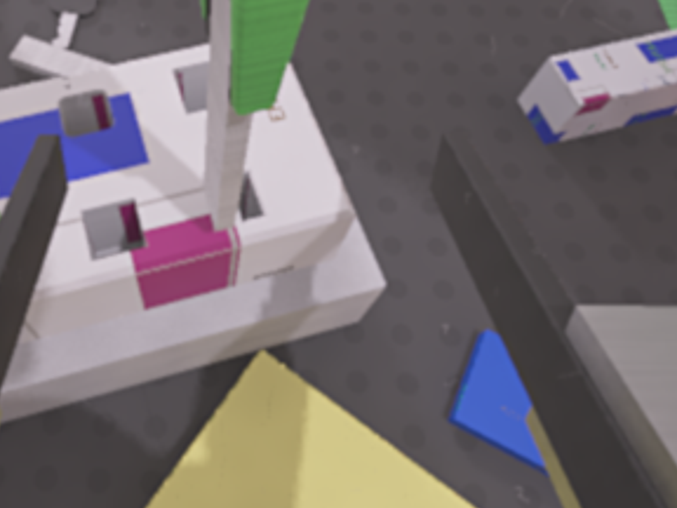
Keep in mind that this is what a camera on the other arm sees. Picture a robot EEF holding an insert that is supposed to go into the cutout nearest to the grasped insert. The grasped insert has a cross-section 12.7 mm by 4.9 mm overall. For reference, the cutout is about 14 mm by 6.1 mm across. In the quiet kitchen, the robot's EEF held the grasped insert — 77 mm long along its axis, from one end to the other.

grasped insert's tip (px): (218, 206)
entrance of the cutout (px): (245, 195)
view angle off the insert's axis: 25°
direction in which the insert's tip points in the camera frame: [-0.01, 0.43, 0.90]
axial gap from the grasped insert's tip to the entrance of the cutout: 7.4 mm
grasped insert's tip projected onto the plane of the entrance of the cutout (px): (217, 219)
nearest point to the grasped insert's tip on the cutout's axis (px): (247, 181)
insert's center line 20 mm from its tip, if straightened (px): (221, 167)

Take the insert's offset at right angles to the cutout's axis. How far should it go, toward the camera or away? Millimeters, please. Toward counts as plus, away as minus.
-7.9 mm

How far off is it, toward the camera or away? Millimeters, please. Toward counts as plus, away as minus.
+7.9 mm
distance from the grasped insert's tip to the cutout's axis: 10.4 mm
